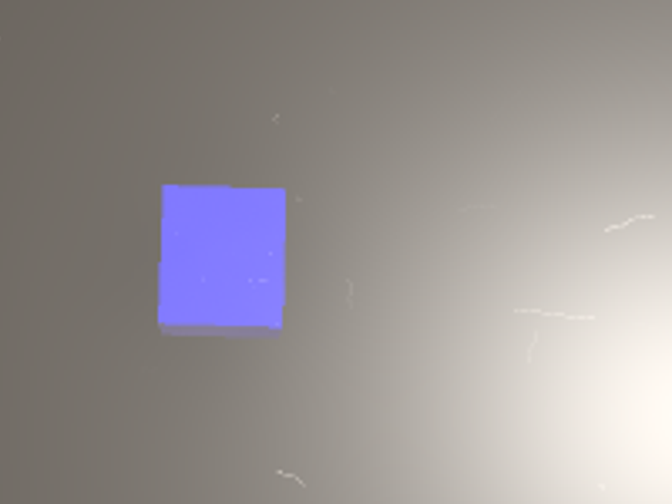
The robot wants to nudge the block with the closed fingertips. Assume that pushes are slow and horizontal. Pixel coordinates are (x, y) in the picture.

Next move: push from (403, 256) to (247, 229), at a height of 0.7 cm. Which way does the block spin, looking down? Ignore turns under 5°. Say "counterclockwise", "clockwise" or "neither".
counterclockwise
